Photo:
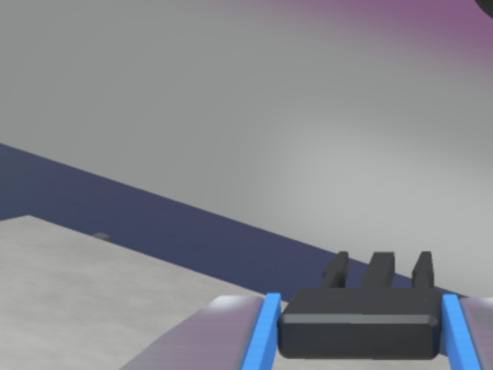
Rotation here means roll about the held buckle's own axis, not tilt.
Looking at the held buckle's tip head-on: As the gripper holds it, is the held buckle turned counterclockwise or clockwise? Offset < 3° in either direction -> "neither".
neither
